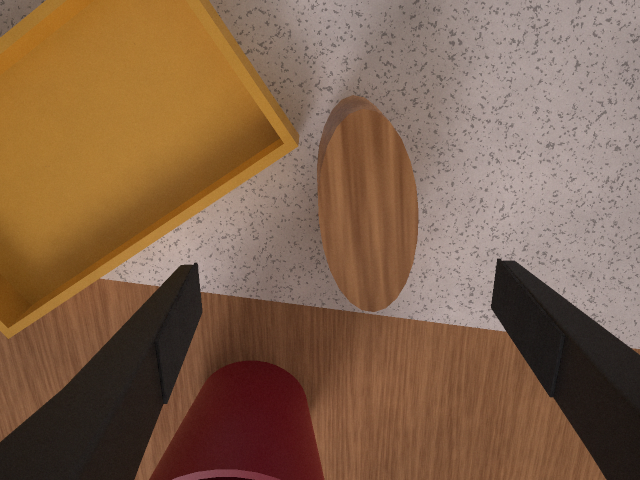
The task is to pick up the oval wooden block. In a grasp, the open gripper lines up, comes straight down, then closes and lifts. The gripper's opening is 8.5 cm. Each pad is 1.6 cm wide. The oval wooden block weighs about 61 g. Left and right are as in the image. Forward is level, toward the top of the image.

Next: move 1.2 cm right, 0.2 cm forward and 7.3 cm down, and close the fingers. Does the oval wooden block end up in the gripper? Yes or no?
Yes

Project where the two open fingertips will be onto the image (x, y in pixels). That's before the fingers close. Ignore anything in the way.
[262, 203] and [465, 201]
